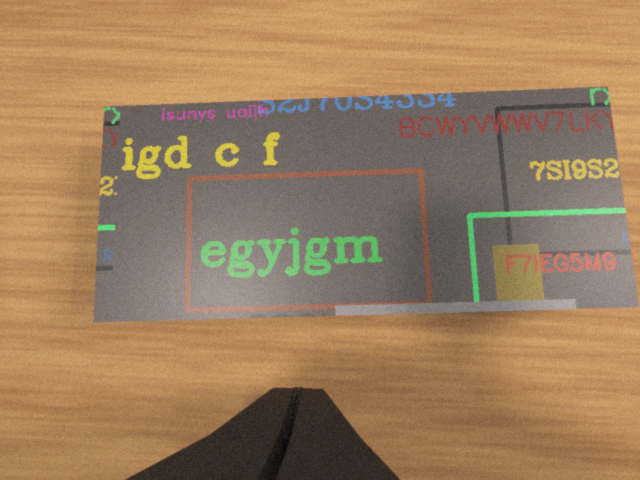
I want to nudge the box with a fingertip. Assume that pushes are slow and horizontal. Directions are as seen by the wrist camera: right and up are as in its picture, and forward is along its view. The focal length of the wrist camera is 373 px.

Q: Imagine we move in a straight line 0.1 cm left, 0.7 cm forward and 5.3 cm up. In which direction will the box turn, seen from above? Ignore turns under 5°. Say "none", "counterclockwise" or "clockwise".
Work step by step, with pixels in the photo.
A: The push goes from [298, 400] to [297, 243].
In the photo, it goes mostly up.
The center of mass is at [354, 210].
The push's line passes left of the center of mass.
Pushing up, left of the center of mass, turns it clockwise.
Answer: clockwise
